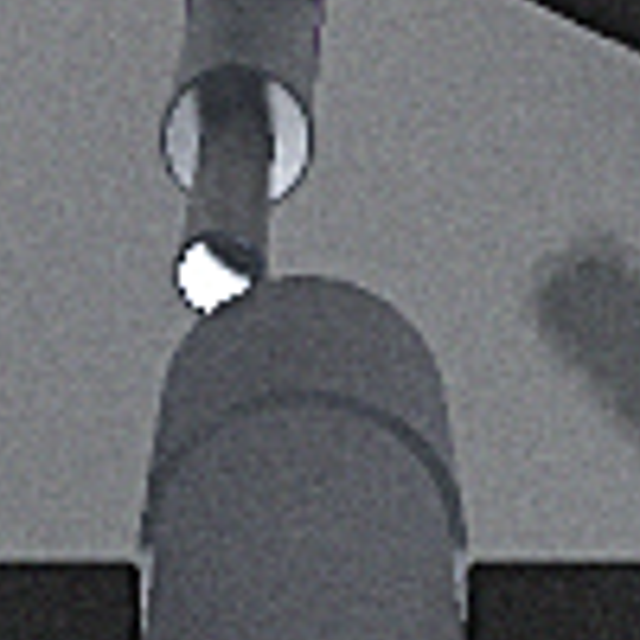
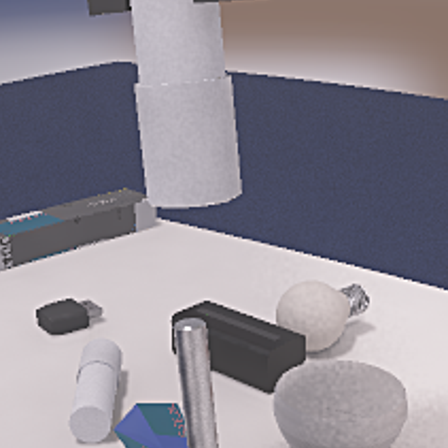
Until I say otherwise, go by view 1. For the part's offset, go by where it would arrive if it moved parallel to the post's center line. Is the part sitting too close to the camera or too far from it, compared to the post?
Too far
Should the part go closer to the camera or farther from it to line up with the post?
Closer
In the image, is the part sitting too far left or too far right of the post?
Right
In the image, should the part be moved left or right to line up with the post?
Left
